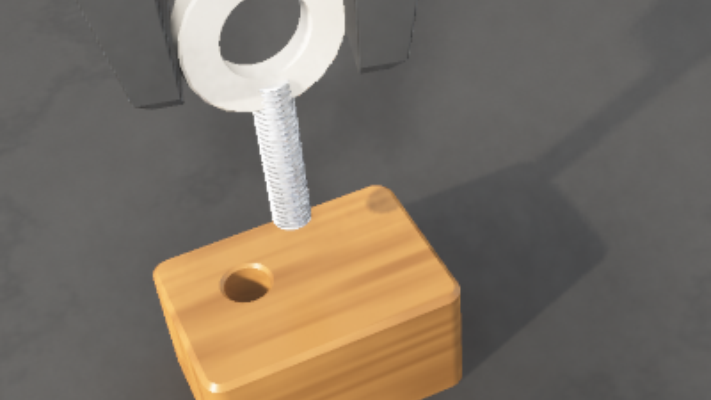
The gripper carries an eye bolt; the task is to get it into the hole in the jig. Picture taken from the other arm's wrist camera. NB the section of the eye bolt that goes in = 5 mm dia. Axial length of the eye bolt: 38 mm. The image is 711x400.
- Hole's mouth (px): (246, 282)
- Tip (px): (292, 217)
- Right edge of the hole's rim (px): (269, 277)
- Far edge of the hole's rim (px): (243, 265)
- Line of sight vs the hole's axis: 44°
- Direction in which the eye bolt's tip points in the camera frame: [0.08, 0.68, 0.73]
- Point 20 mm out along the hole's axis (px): (220, 163)
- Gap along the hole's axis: 8 mm
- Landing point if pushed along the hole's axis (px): (300, 263)
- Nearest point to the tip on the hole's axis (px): (236, 236)

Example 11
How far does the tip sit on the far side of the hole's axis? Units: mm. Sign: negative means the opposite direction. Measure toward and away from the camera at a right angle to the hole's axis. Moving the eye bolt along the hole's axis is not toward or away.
2

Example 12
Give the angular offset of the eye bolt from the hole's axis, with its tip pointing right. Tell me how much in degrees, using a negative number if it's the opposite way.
0

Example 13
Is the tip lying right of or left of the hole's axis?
Right

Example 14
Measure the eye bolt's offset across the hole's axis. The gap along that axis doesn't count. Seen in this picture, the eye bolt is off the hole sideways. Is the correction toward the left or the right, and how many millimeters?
Toward the left, 7 mm

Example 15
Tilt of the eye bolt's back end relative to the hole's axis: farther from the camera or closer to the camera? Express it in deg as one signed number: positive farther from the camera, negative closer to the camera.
0
